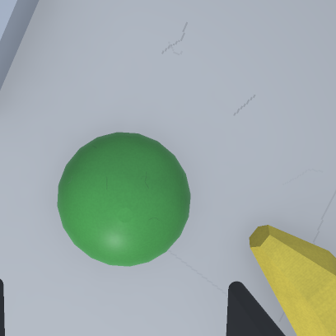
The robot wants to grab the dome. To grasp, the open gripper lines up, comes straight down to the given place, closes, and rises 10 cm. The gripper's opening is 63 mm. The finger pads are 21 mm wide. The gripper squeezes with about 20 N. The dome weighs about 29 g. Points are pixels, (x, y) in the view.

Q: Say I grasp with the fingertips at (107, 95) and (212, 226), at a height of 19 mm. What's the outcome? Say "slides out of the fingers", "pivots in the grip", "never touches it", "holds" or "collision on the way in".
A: slides out of the fingers
